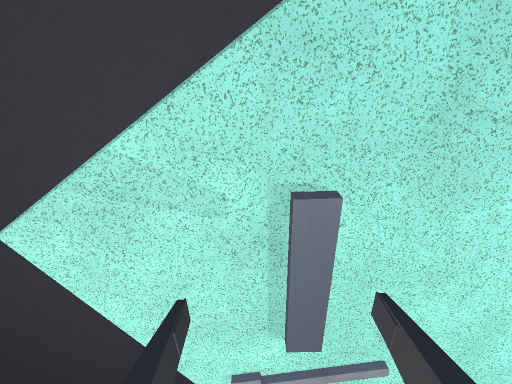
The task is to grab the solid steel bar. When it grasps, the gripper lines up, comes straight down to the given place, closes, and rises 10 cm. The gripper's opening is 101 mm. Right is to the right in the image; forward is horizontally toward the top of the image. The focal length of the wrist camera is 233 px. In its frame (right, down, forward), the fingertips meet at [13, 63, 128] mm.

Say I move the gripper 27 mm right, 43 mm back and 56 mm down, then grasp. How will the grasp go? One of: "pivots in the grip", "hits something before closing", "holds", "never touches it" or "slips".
holds

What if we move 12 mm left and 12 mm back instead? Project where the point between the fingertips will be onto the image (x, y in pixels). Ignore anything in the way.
[258, 321]

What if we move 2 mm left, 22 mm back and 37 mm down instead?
[271, 284]

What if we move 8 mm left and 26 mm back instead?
[264, 338]

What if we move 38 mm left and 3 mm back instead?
[211, 310]

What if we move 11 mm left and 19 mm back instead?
[260, 329]

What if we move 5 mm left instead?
[271, 306]

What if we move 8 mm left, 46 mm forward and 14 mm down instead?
[265, 221]

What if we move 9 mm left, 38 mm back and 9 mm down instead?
[262, 335]
